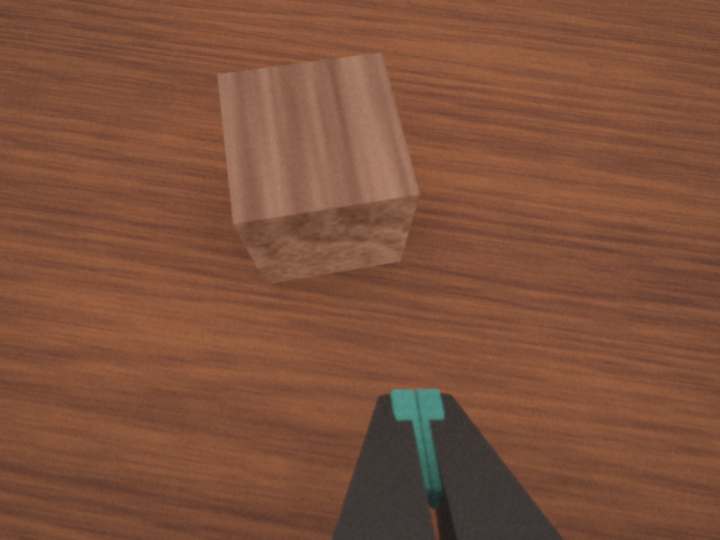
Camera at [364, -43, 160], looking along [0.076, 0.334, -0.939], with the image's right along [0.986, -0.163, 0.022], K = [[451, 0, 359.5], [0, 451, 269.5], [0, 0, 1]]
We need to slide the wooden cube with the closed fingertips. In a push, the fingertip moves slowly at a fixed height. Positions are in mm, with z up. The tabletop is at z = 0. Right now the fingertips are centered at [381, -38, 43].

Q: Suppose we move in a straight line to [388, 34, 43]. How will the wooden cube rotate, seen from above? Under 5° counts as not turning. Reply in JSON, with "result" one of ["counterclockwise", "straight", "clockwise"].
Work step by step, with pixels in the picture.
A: The push goes from [413, 398] to [388, 152].
In the picture, it goes mostly up.
The center of mass is at [319, 178]. Projected to the push's height, it's at [315, 148].
The push's line passes right of the center of mass.
Pushing up, right of the center of mass, turns it counterclockwise.
Answer: {"result": "counterclockwise"}

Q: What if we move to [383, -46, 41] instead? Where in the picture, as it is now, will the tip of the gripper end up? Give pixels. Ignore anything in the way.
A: [427, 431]

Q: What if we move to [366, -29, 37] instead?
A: [347, 375]
